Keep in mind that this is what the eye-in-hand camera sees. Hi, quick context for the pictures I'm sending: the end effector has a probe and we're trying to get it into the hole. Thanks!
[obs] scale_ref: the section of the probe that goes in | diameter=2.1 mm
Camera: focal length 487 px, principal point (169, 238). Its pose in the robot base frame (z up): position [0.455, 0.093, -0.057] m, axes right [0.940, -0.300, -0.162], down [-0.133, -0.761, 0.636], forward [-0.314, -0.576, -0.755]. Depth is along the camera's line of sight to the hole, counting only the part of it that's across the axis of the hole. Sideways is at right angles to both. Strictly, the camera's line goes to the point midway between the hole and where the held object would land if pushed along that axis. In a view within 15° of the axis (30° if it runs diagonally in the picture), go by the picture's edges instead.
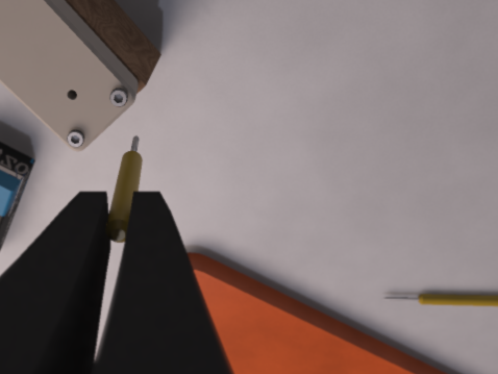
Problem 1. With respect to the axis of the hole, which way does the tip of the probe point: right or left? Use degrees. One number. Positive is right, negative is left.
0
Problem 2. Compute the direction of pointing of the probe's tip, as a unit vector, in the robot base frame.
[-0.19, -0.09, -0.98]
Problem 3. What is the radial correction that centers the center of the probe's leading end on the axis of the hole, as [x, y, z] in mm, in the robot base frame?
[-20.3, 15.7, 2.6]
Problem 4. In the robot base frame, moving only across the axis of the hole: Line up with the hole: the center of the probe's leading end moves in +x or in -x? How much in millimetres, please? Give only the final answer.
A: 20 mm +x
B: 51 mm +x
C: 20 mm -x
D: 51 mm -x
C
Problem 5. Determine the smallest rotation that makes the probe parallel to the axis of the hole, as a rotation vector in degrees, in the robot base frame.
[0, 0, 0]
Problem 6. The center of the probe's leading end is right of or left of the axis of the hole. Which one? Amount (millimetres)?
Right, 26 mm
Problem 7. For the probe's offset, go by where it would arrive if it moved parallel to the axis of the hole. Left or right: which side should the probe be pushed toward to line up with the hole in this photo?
left
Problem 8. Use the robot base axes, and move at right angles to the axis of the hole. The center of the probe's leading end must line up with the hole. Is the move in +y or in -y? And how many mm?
+y, 16 mm
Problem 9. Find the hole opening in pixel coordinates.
(72, 94)
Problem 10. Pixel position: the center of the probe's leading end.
(136, 135)
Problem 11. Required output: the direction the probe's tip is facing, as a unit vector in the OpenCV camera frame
[0.01, -0.53, 0.85]
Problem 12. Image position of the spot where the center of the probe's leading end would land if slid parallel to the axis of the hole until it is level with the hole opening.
(139, 118)
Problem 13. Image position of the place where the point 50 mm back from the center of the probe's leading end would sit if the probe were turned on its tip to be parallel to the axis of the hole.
(125, 203)
